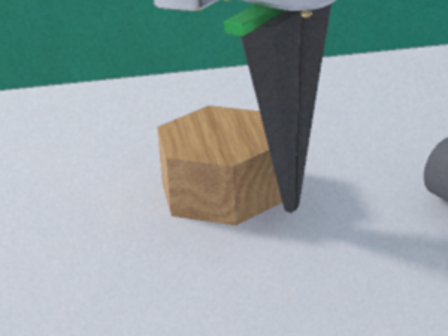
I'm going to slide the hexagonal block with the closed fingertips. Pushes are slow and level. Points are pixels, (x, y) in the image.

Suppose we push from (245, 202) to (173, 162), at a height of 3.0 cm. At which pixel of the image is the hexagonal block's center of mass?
(221, 163)

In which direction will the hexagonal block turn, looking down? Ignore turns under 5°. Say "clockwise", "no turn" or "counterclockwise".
clockwise
